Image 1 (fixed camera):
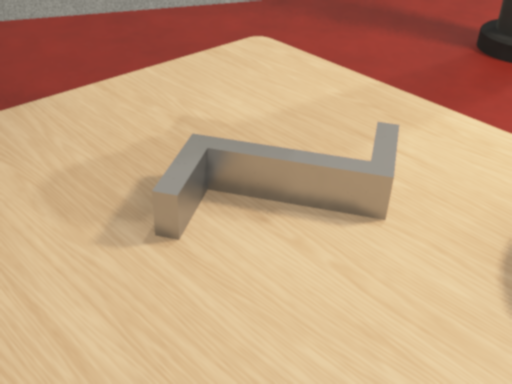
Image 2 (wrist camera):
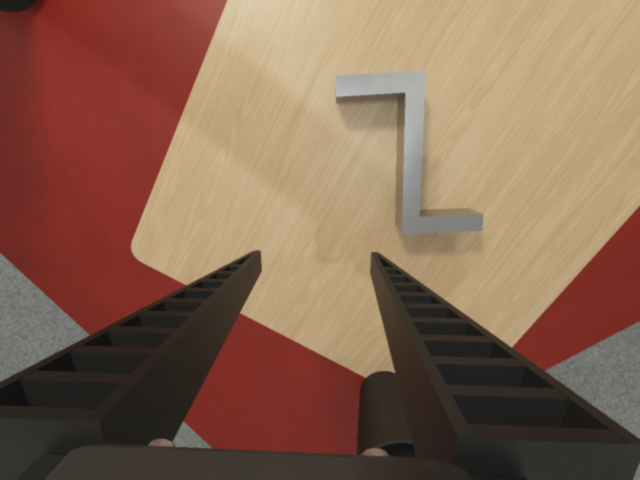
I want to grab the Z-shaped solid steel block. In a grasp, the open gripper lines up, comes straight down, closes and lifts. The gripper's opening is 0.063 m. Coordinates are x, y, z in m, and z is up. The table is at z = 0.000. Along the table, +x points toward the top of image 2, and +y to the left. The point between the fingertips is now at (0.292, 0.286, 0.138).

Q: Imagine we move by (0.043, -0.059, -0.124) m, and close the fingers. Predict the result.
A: It's held firmly, and lifts cleanly.

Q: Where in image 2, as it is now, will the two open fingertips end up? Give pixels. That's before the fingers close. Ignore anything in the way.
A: (353, 172) and (421, 172)

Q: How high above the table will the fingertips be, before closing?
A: 0.014 m

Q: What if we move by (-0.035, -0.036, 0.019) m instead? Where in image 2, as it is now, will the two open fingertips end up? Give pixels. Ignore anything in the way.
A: (321, 333) and (437, 337)

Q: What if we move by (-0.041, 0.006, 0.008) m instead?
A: (251, 330) and (358, 333)
